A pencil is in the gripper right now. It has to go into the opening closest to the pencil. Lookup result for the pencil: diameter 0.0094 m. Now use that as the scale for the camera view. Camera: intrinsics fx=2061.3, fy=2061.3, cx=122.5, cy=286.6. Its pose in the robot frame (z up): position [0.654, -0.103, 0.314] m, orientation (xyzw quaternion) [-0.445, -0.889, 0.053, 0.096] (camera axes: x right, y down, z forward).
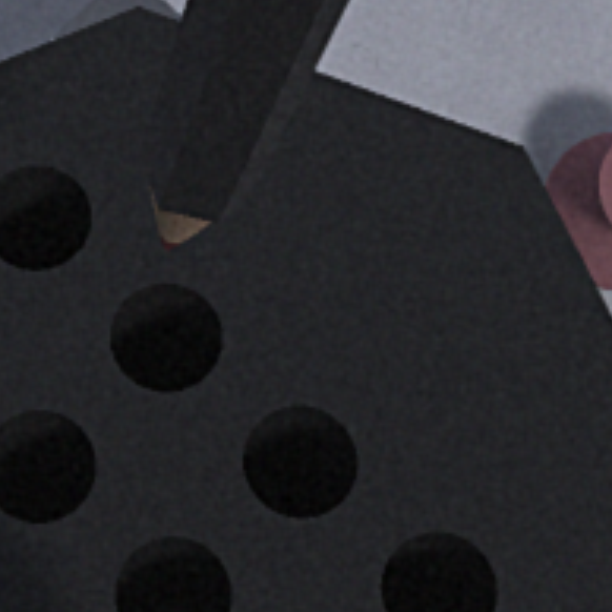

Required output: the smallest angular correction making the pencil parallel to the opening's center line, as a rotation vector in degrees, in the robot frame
[4, 2, 0]

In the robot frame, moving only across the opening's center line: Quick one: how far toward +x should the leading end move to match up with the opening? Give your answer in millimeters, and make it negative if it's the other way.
-0.3

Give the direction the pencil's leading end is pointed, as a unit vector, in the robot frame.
[0.05, 0.07, -1.00]

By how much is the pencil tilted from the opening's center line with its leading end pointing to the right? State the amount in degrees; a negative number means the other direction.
-5

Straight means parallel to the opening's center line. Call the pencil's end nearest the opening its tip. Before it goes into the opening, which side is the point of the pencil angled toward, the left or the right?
It's angled toward the left.

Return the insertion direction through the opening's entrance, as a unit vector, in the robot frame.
[0.02, 0.15, -0.99]

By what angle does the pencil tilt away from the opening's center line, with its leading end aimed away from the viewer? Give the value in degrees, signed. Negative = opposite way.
1
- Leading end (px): (167, 245)
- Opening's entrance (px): (166, 337)
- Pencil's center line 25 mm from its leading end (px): (205, 150)
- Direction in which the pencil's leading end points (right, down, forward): [-0.09, 0.26, 0.96]
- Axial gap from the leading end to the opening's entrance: 29.3 mm
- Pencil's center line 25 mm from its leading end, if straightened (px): (179, 142)
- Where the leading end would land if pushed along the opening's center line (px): (157, 334)
